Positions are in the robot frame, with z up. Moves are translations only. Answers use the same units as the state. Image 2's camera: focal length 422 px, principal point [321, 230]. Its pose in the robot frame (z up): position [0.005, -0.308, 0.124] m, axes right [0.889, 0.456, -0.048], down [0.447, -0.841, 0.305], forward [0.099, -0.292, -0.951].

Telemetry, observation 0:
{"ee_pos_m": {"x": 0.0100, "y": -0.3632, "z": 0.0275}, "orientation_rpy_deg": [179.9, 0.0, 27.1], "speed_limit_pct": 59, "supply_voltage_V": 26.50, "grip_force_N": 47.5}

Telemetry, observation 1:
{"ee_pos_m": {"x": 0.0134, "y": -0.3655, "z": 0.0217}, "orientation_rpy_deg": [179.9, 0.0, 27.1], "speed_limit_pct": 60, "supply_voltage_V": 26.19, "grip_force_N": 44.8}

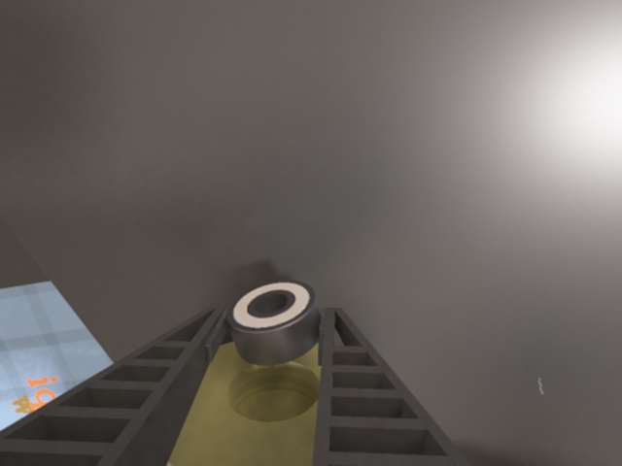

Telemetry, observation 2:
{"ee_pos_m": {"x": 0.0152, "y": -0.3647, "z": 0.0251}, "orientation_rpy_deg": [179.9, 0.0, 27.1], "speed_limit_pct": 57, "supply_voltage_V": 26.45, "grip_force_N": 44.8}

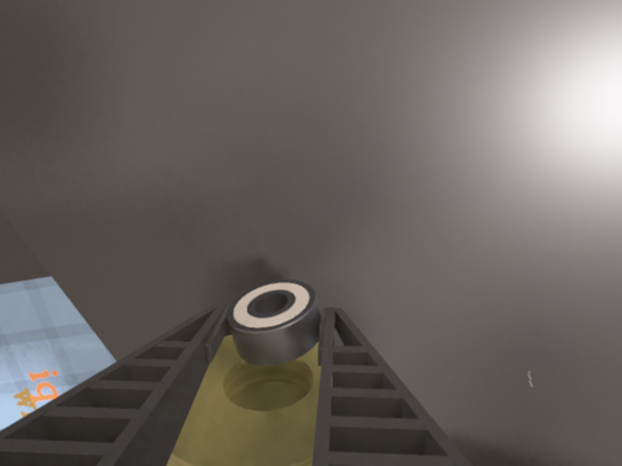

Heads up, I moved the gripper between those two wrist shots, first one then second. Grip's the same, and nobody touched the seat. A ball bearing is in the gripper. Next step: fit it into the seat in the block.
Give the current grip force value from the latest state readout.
44.8 N

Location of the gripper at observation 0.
{"x": 0.0100, "y": -0.3632, "z": 0.0275}

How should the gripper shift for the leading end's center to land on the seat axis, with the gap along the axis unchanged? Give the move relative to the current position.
{"x": -0.0027, "y": -0.0014, "z": 0.0018}
